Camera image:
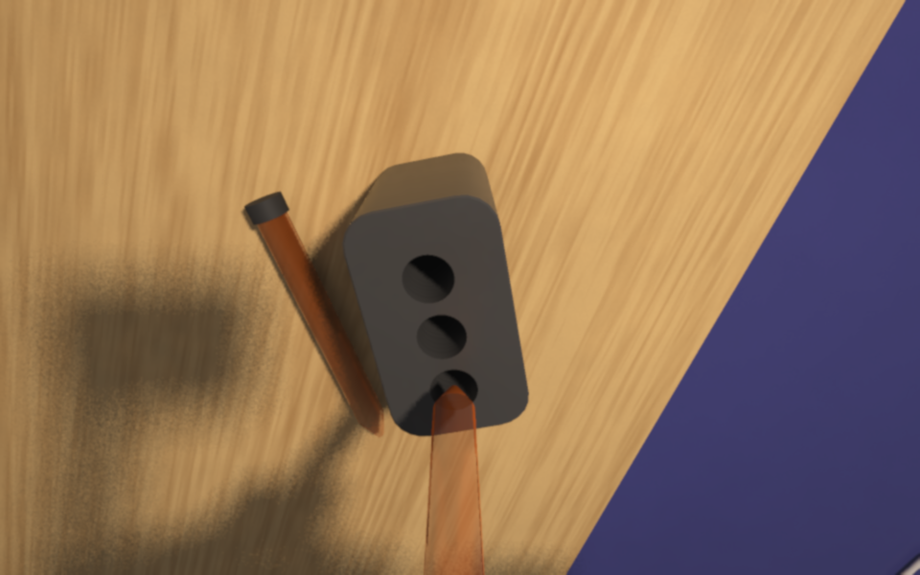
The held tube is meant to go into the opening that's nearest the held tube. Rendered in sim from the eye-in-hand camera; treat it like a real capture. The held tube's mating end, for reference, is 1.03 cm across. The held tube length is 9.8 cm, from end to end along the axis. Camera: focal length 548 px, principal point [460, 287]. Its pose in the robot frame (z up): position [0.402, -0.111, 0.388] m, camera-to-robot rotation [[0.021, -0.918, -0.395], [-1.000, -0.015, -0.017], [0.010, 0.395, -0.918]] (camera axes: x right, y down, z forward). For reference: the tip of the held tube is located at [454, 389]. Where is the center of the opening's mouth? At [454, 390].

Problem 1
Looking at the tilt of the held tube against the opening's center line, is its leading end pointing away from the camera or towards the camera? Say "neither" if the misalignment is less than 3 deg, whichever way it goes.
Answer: neither

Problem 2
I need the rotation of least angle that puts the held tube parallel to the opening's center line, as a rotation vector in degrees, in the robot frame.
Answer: [0, 0, 0]

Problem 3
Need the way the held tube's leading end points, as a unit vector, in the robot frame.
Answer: [0.00, 0.00, -1.00]

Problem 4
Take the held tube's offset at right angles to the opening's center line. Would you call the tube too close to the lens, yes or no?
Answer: Yes

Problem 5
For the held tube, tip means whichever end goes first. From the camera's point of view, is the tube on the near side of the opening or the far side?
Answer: The near side.

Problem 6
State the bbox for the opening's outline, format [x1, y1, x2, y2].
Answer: [429, 369, 478, 410]

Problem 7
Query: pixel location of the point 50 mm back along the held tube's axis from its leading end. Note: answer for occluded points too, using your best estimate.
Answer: [454, 551]

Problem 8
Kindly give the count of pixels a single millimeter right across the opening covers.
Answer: 3.8

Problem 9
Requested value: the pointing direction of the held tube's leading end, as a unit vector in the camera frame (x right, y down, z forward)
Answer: [-0.01, -0.40, 0.92]

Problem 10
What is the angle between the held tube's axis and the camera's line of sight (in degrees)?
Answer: 34 deg

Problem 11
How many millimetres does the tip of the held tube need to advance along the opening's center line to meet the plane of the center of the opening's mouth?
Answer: 1.1 mm

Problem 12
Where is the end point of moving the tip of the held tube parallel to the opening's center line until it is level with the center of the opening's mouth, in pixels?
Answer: [454, 387]
